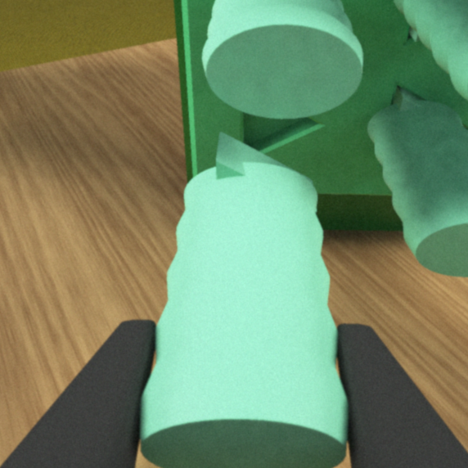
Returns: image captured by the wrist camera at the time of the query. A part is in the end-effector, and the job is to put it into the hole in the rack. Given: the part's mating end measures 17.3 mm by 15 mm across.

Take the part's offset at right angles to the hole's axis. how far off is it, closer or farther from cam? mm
closer, 6.9 mm

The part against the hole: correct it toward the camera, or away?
away

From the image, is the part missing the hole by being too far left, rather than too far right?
Yes

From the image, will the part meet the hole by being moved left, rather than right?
No

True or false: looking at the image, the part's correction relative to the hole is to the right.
True
